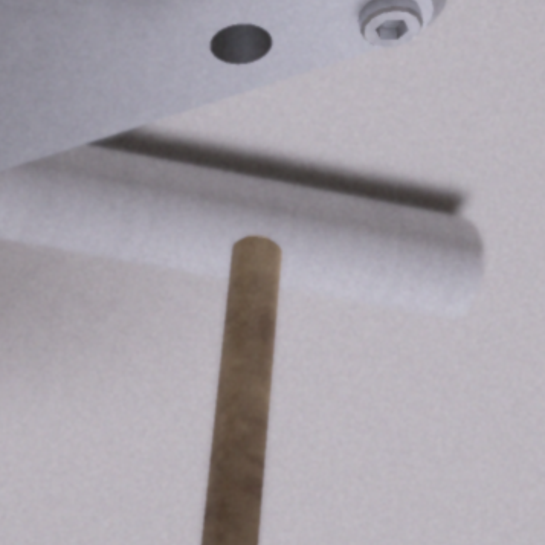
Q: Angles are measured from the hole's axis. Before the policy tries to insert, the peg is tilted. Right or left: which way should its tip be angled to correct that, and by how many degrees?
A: Left, 9 degrees
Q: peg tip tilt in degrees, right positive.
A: 9
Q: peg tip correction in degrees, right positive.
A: -9
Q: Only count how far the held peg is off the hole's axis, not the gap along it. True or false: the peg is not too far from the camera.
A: False
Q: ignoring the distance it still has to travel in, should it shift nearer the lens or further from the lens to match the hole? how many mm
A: nearer the lens, 0.7 mm
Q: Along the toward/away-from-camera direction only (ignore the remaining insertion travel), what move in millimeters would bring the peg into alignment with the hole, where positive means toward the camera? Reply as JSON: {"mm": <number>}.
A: {"mm": 0.7}
